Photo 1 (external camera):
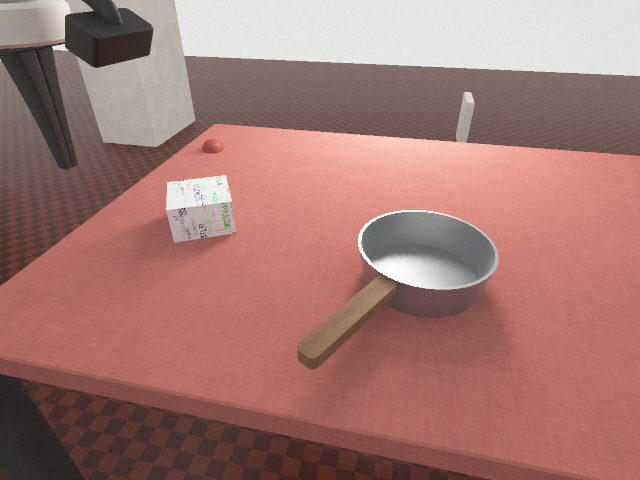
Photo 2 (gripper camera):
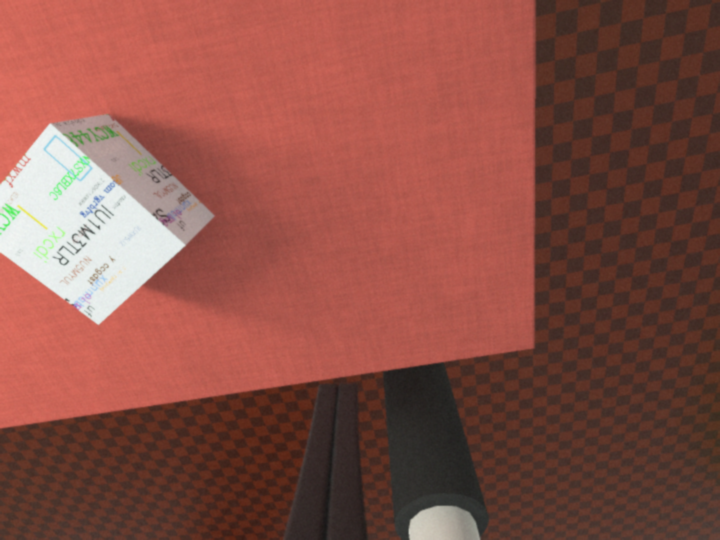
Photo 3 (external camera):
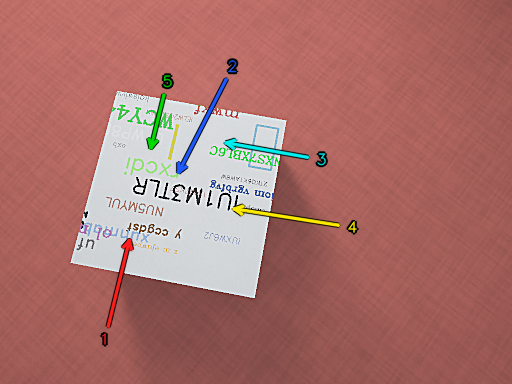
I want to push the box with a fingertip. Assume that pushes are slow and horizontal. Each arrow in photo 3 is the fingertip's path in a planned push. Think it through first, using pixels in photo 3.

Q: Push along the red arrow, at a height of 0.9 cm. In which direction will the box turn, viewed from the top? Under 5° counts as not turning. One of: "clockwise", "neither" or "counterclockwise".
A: Center of mass: (192, 197)
Path: (108, 326) to (129, 240)
Looking along the push, its line passes 3.2 cm left of the center of mass.
Pushing on the left turns it clockwise.
Answer: clockwise
